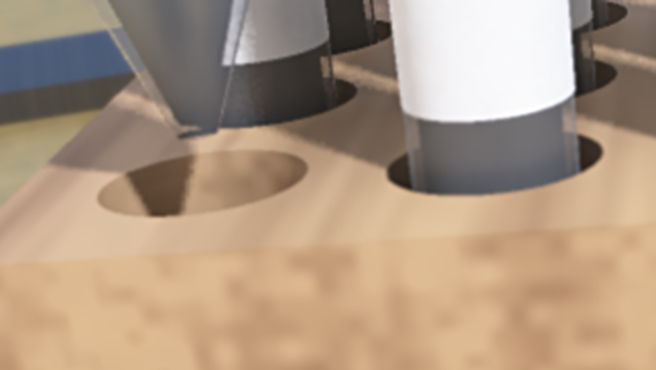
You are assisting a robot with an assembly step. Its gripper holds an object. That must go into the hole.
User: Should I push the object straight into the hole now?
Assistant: Yes. It's lined up and straight, so guide it straight in.
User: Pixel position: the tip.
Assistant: (197, 134)
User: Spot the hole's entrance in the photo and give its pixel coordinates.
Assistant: (202, 181)
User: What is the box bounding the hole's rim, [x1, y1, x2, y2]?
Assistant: [97, 149, 308, 217]
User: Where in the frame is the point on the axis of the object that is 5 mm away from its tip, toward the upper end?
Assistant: (182, 49)
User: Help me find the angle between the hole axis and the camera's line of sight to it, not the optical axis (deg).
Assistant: 74°
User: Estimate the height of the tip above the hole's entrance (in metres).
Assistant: 0.0030 m
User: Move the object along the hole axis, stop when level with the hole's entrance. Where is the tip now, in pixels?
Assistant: (206, 182)
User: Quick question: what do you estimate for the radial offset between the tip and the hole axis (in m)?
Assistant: 0.0004 m
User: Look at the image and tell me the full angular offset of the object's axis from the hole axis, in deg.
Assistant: 0°
